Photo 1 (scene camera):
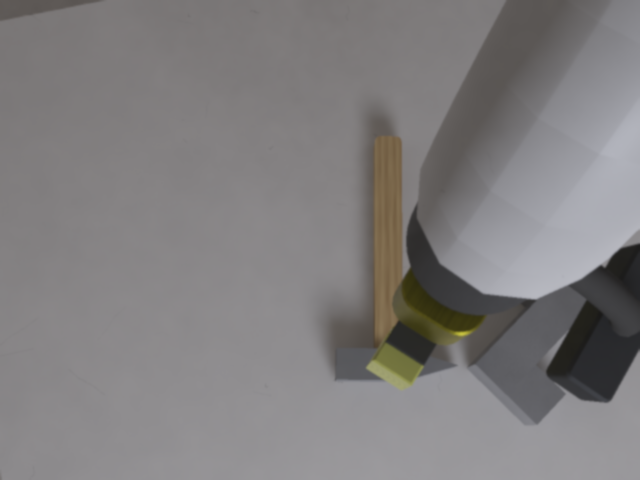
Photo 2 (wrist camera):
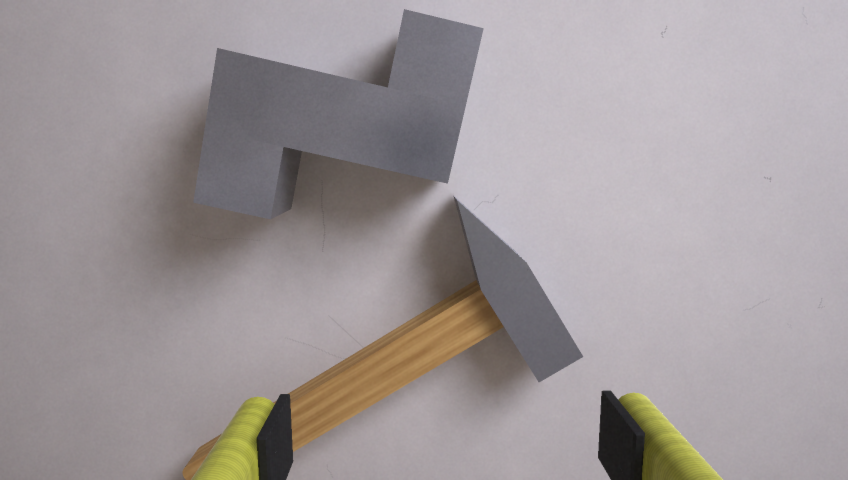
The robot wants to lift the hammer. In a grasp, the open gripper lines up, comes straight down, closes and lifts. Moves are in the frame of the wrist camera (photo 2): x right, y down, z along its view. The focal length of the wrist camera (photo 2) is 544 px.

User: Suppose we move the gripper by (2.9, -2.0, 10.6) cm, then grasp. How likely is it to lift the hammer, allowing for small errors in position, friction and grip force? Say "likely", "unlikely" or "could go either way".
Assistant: could go either way

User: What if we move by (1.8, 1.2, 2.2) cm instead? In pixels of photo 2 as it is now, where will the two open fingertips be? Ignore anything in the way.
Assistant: (374, 443) and (637, 440)

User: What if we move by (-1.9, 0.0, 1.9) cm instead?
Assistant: (241, 403) and (508, 400)

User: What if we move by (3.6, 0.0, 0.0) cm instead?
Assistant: (444, 427) and (750, 424)

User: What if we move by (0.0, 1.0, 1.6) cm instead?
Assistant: (307, 445) and (579, 442)
